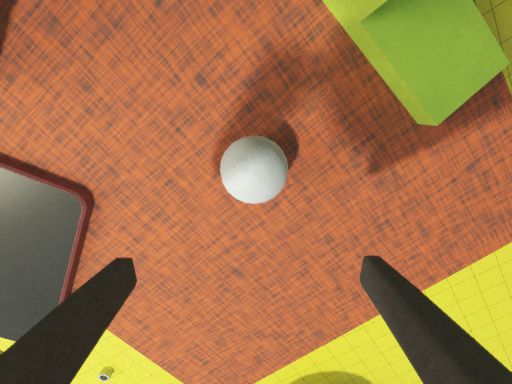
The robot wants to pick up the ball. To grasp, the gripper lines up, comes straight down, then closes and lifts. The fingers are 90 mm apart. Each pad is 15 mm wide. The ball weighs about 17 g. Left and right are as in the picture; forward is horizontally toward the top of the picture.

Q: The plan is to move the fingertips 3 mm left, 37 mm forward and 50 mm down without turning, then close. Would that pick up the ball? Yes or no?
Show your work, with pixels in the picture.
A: Open fingertips: (160, 153) and (326, 153)
Their height above the table: 21 mm
Way in: clear.
The fingers overlap it by 17 mm from their tips.
Width at the pads: 35 mm
Once gripped, the pads press on it about 20° from head-on.
Weight: about 17 g
Center of mass: (254, 169), 10 mm horizontally from the middle of where it's gripped
The pads can hold that.
Answer: Yes

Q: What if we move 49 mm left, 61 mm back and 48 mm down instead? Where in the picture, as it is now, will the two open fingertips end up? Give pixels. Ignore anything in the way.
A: (111, 298) and (245, 297)

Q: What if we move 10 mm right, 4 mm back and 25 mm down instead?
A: (179, 243) and (357, 242)
